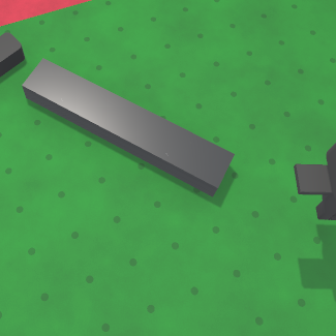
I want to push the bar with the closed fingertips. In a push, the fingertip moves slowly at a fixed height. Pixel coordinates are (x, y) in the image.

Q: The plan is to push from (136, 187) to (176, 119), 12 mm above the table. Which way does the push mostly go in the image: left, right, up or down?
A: up

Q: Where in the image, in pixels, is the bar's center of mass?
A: (124, 124)

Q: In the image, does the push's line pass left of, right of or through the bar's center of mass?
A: Right of it

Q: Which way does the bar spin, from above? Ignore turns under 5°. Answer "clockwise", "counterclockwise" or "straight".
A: counterclockwise
